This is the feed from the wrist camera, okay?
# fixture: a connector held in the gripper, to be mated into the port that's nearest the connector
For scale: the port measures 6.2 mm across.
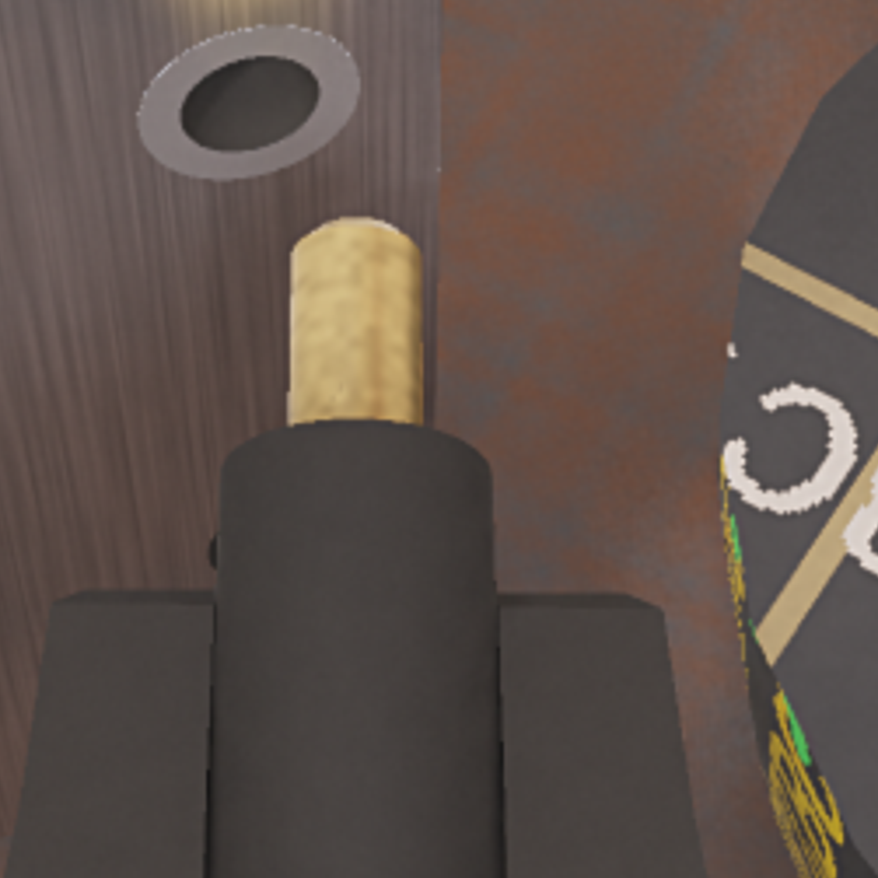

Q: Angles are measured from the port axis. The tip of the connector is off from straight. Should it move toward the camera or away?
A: away
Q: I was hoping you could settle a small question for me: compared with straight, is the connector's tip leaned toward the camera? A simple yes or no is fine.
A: Yes
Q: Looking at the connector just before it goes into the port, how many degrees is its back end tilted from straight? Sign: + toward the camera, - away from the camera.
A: -5°
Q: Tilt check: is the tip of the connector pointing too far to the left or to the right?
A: right
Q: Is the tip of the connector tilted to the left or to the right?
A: The tip is tilted to the right.
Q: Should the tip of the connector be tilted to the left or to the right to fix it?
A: The tip should be tilted to the left.
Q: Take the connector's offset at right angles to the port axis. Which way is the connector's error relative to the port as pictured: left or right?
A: Right
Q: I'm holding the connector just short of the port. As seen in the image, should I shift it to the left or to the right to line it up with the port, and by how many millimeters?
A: To the left, 3 mm
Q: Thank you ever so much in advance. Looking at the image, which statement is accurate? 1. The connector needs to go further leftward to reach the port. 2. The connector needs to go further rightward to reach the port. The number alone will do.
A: 1
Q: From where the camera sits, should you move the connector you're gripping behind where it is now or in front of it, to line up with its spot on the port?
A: In front
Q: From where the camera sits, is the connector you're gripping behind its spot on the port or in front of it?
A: Behind
